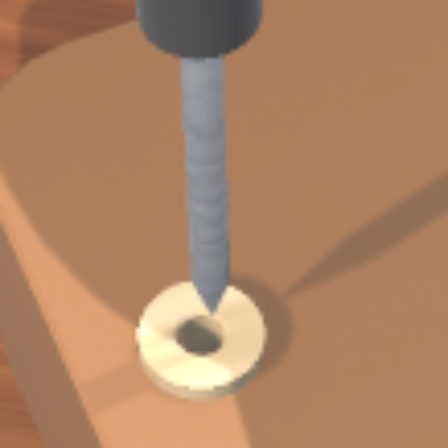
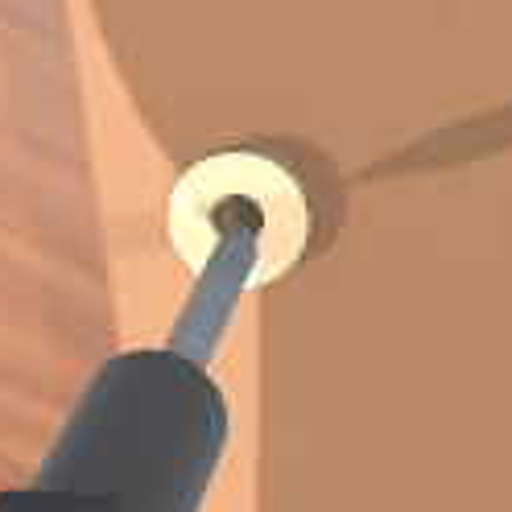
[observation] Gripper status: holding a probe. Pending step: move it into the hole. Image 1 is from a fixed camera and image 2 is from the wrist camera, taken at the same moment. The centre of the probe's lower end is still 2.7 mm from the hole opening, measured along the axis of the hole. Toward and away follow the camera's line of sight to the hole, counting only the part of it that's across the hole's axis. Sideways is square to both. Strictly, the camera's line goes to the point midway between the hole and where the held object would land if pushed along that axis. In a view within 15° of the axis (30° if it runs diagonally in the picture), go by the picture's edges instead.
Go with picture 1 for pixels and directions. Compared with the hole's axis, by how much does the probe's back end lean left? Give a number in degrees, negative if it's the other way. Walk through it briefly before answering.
Tip at x=212, y=311
30 mm back along its center line: x=202, y=85
If it were straight, that would be at x=202, y=85
The difference has a component of 0.0 px left
At about 13.09 px/mm, that's 0.0 / 13.09 = 0.0 mm
Its back end leans asin(0.0 / 30) = 0° that way
Answer: 0

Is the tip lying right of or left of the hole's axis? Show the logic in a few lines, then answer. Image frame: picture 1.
Tip at x=212, y=311, hole at x=201, y=333
Gap along the axis ≈ 2.7 mm
Pushed straight in, it lands at x=213, y=330
Its miss has a component of 11.8 px right
Scale that way ≈ 11.87 px/mm
Offset = 11.8 / 11.87 = 1.0 mm
Answer: right

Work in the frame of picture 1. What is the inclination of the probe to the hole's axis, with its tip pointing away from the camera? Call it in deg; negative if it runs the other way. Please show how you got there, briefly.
Tip at x=212, y=311
30 mm back along its center line: x=202, y=85
If it were straight, that would be at x=202, y=85
The difference has a component of 0.0 px towards the camera
At about 10.37 px/mm, that's 0.0 / 10.37 = 0.0 mm
Its back end leans asin(0.0 / 30) = 0° that way
Answer: 0
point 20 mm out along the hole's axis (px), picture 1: x=194, y=189
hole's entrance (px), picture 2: x=238, y=220
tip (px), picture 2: x=246, y=230
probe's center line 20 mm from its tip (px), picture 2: x=202, y=319
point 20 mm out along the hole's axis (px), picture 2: x=194, y=306
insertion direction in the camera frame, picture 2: [0.04, -0.29, 0.96]
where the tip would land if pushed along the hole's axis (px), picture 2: x=251, y=220

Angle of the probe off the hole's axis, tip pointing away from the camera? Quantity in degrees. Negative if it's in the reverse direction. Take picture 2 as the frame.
0
